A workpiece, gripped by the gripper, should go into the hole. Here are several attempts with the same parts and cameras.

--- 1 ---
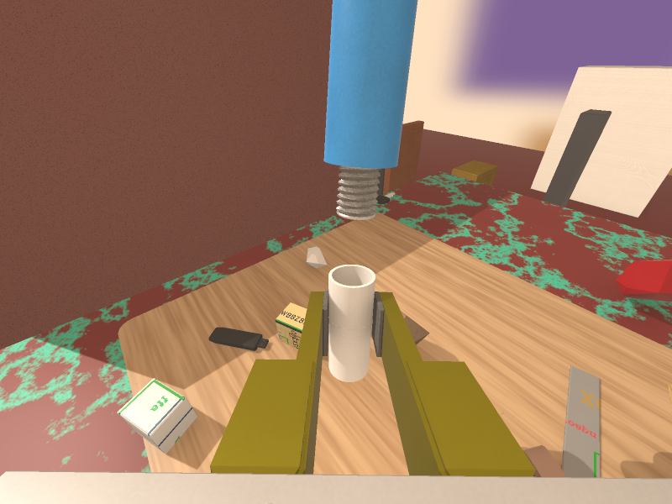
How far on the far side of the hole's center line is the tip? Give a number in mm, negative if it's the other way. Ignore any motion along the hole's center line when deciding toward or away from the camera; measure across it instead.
2
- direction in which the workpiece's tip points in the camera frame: [-0.06, 0.91, 0.42]

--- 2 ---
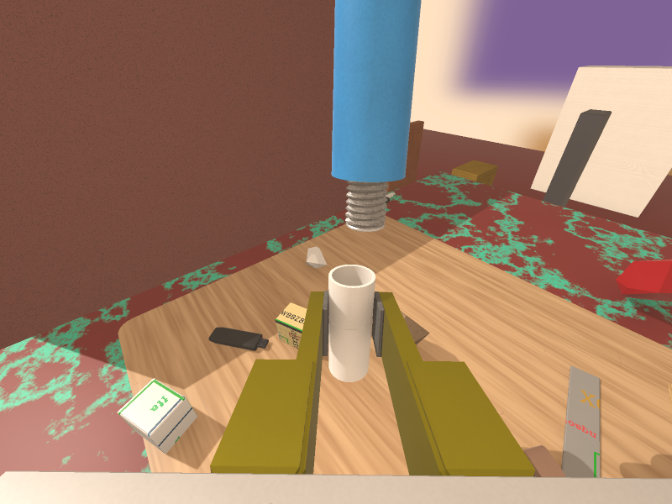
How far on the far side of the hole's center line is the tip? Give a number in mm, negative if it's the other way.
1
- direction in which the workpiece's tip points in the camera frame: [-0.01, 0.90, 0.43]

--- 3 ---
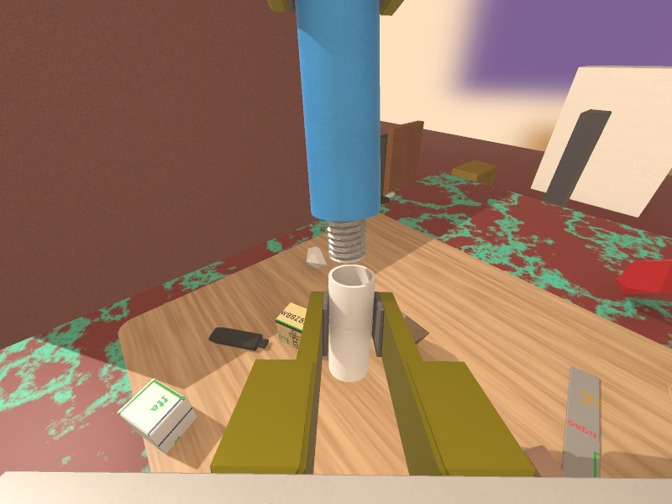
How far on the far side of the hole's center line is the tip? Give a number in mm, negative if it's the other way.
0
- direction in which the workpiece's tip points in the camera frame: [0.05, 0.90, 0.43]

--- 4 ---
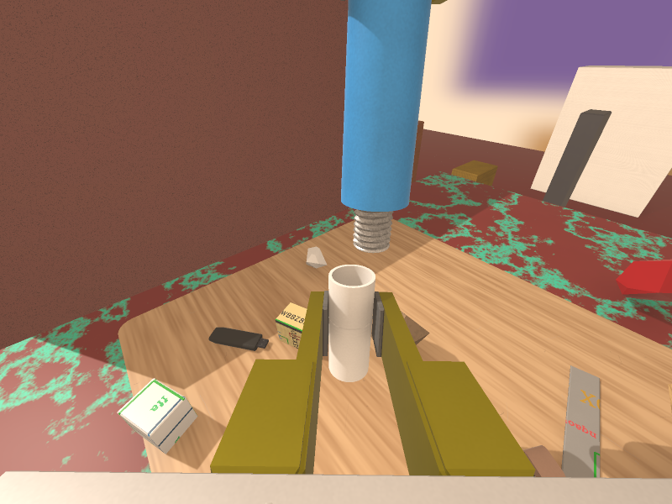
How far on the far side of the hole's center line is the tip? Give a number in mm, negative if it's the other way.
6
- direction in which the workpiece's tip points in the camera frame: [-0.01, 0.89, 0.46]
